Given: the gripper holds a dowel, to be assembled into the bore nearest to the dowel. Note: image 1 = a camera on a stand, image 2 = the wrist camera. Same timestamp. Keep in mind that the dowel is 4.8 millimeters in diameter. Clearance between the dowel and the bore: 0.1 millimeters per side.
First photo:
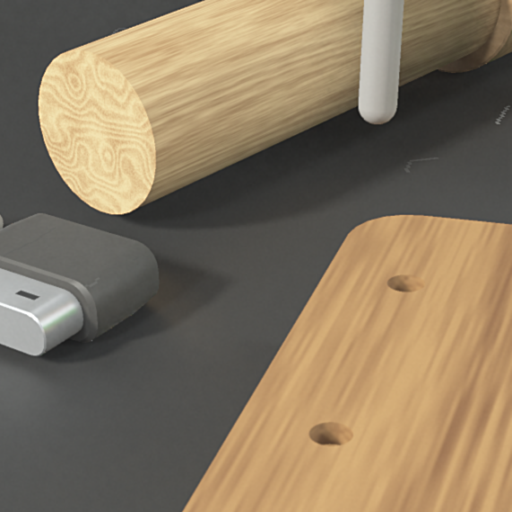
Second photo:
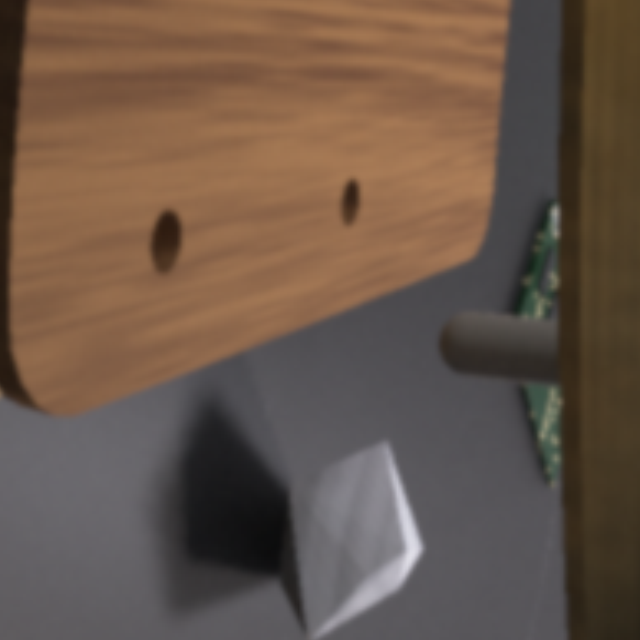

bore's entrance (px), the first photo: [406, 283]
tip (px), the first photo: [376, 122]
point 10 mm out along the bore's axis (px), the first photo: [407, 214]
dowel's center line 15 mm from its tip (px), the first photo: [383, 8]
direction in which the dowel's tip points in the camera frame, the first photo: [0.03, 0.89, 0.46]
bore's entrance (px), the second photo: [166, 241]
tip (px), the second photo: [441, 341]
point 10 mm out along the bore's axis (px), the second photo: [280, 263]
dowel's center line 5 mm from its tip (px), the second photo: [505, 348]
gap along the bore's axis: 22.9 mm
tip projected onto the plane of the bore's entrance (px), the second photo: [169, 290]
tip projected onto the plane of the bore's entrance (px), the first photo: [375, 282]
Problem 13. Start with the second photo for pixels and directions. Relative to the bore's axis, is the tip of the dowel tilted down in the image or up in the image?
down
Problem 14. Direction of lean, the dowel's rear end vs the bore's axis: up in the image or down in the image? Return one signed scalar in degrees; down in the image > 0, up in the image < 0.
-2
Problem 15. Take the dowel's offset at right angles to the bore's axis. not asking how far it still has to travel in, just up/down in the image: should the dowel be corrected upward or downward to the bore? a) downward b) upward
b
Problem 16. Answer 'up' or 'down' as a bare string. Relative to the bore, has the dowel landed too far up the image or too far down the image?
down
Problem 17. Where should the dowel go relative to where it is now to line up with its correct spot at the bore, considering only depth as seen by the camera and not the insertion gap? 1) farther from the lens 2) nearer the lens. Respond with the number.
2
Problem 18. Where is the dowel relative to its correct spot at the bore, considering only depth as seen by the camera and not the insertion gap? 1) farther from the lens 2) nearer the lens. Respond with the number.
1
